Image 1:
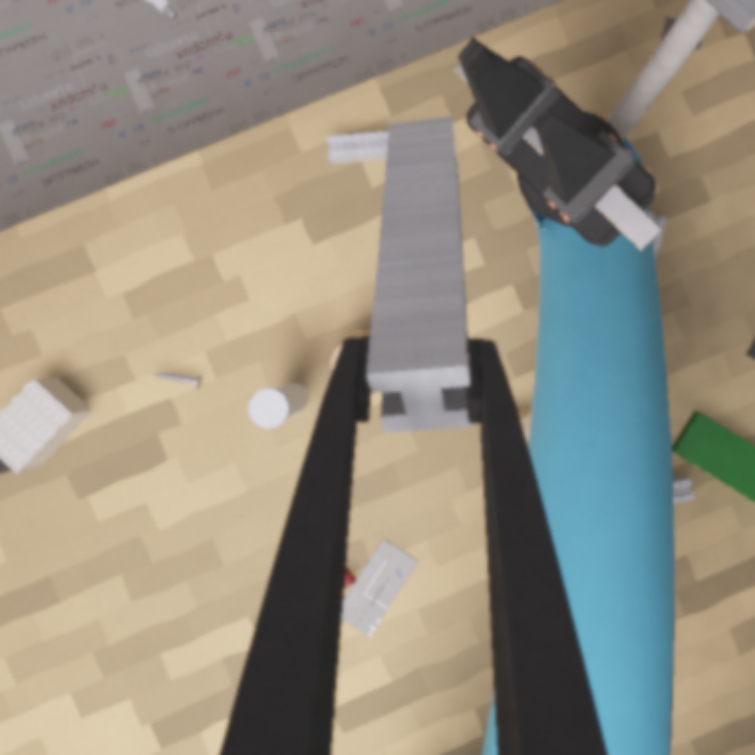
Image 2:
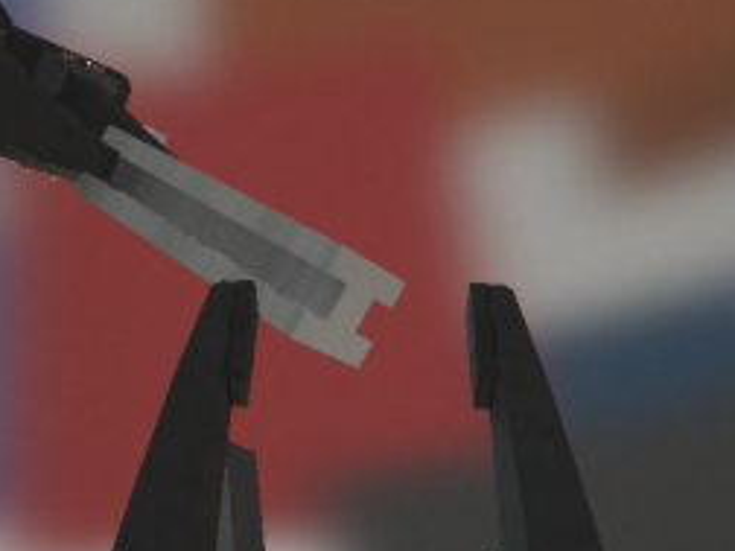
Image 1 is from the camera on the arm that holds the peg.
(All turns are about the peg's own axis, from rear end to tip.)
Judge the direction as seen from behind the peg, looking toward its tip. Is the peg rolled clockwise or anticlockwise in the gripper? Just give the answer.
Anticlockwise

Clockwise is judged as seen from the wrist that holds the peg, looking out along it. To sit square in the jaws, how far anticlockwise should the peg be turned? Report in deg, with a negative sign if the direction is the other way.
-8

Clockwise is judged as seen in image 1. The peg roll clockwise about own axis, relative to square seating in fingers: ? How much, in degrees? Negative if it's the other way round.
-8
